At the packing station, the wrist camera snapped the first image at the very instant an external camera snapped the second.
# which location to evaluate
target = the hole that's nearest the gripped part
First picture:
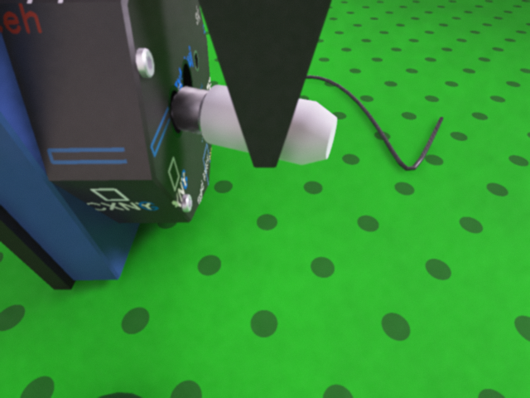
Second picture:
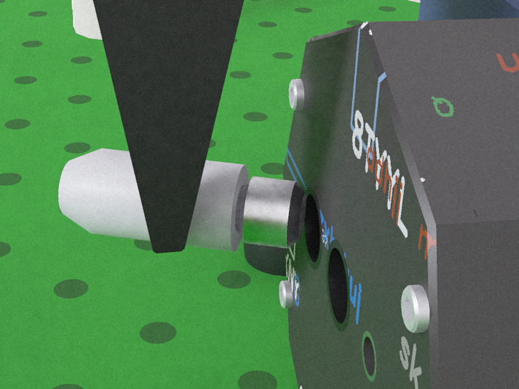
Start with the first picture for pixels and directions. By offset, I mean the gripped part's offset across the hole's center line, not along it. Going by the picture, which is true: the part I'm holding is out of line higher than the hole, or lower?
higher

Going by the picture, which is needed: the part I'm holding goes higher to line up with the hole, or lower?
lower

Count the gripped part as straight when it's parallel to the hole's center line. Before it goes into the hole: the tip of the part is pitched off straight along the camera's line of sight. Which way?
Away from the lens

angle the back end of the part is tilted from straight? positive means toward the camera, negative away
+18.5°

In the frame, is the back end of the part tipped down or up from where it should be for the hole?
down

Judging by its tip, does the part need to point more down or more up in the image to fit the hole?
down

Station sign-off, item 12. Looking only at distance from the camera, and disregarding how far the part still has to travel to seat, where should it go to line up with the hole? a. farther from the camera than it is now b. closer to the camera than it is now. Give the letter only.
a

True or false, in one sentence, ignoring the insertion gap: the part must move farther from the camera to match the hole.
True, it must move farther from the camera.
